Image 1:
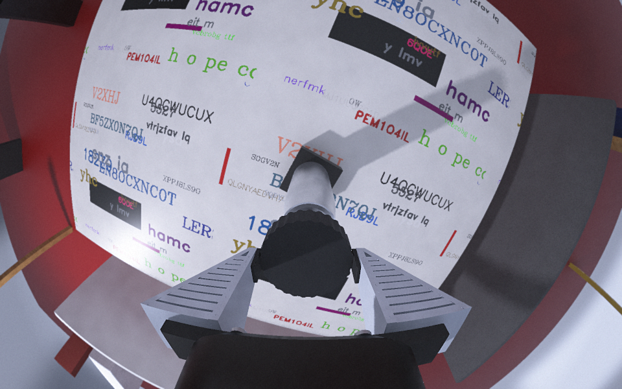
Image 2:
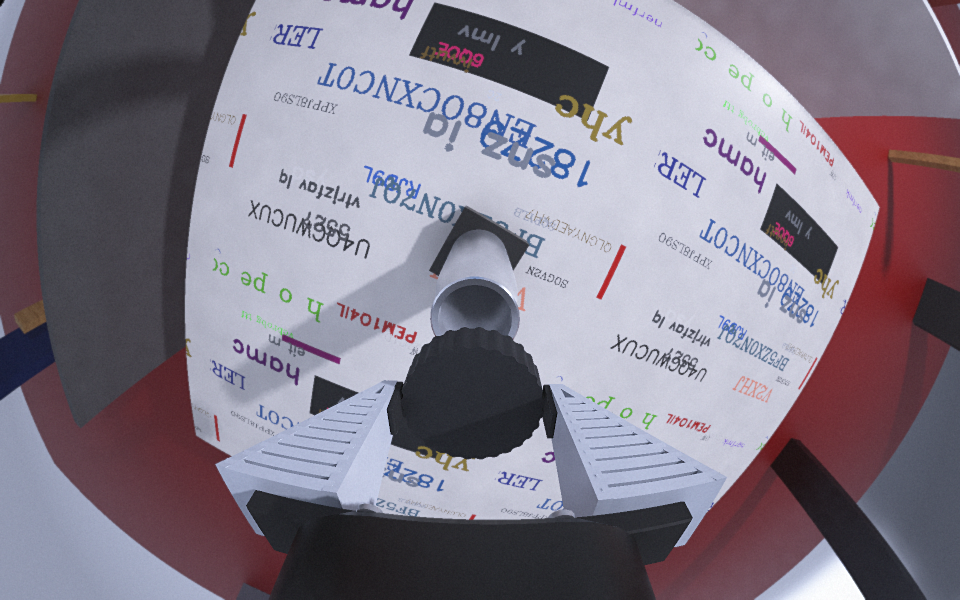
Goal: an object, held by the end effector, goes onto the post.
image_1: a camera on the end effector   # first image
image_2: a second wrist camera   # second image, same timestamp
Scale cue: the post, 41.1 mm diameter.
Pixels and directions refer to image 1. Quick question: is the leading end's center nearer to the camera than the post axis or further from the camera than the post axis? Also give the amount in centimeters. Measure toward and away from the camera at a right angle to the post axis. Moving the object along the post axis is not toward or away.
nearer, 0.86 cm

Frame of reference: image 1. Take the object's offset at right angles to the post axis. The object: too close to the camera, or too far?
Too close

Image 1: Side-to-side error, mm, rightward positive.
-0.9 mm

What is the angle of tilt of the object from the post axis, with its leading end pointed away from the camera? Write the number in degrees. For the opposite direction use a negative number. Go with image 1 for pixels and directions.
+2

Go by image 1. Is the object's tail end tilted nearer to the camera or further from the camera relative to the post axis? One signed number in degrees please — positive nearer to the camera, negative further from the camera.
+2
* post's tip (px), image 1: (308, 228)
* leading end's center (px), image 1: (306, 249)
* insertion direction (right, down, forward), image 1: [0.00, -0.33, 0.94]
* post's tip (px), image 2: (474, 320)
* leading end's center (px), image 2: (473, 386)
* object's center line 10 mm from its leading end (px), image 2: (472, 403)
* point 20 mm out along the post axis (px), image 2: (473, 339)
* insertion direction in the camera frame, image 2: [0.00, -0.33, 0.94]
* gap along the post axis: 4.14 cm
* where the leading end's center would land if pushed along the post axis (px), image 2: (475, 337)
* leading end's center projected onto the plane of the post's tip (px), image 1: (308, 218)
